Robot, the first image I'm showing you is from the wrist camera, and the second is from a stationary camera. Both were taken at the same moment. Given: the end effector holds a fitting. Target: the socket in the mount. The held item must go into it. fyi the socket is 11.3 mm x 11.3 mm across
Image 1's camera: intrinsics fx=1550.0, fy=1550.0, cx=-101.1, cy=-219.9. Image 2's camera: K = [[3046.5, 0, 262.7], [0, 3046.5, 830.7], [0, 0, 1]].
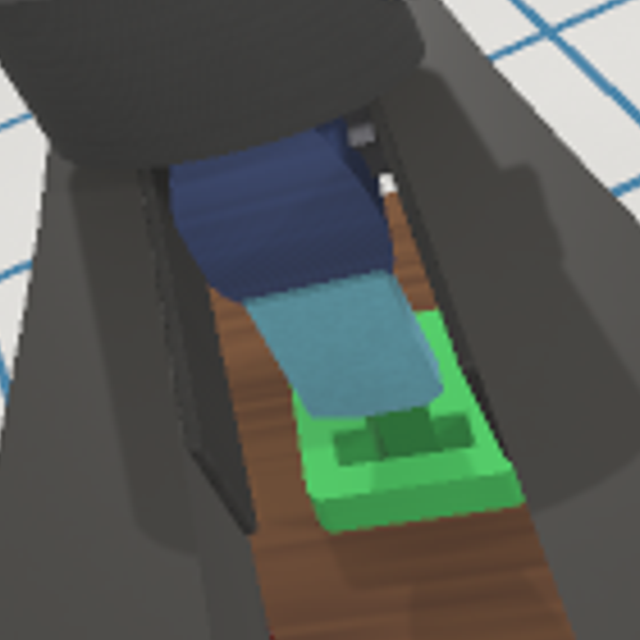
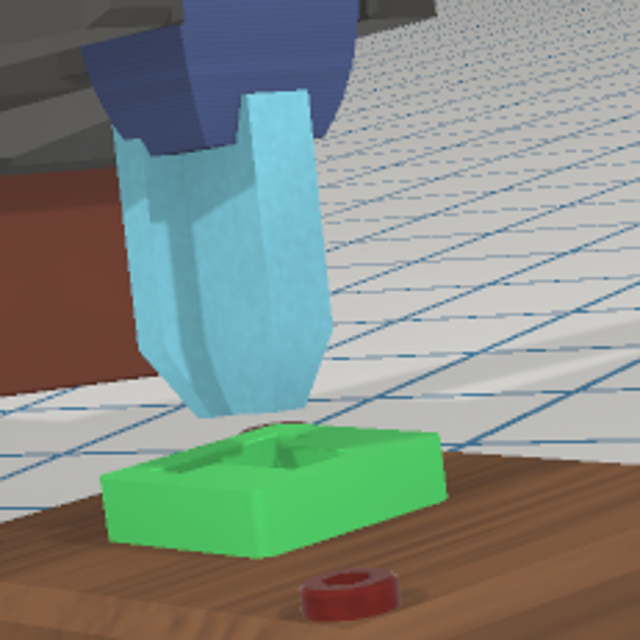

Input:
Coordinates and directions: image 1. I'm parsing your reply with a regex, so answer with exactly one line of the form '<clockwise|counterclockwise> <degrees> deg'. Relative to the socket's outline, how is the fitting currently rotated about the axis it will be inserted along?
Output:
clockwise 2.5 deg
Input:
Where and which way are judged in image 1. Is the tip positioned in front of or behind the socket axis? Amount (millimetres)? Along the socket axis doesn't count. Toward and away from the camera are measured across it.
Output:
In front, 0.3 mm
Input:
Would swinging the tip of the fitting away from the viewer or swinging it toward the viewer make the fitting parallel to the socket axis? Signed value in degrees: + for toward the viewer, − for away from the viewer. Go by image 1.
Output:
4.0
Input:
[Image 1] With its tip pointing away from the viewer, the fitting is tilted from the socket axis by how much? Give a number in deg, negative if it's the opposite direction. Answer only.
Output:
4.0
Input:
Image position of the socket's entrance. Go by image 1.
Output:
[393, 398]
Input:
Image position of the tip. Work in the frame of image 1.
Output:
[384, 380]
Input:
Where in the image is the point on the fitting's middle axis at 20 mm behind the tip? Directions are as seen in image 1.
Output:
[308, 238]
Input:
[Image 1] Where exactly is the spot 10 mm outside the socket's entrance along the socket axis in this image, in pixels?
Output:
[367, 321]
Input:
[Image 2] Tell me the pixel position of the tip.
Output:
[261, 412]
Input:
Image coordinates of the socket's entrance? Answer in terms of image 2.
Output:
[268, 455]
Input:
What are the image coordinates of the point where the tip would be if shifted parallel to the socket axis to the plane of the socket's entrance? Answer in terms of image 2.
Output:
[267, 454]
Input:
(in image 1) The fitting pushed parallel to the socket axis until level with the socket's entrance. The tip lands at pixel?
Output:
[392, 402]
